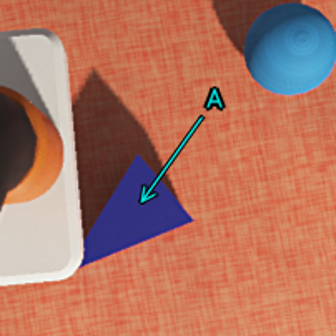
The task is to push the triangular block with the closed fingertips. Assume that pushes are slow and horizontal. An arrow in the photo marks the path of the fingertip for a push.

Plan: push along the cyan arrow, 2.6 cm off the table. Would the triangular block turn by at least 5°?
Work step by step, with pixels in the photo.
The push goes from (201, 117) to (142, 201).
In the photo, it goes mostly down.
The center of mass is at (132, 214).
The push's line passes through the center of mass.
Pushing down, through the center of mass, slides it with almost no turn.
Answer: No.
